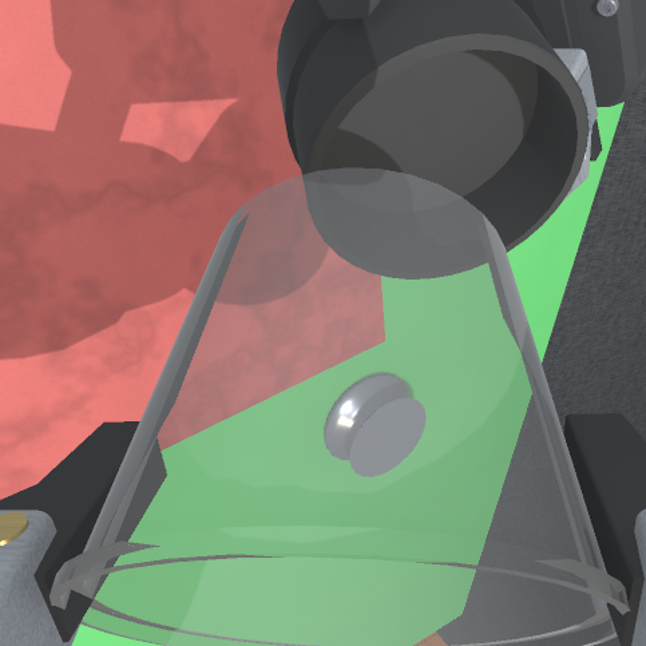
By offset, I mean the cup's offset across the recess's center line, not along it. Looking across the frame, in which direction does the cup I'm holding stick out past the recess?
To the left.
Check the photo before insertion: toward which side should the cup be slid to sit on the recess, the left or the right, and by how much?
The right, 20.4 mm
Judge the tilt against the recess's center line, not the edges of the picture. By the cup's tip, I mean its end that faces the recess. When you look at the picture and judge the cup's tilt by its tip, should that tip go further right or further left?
The tip should go further left.
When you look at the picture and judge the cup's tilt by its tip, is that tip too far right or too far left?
The tip is too far right.
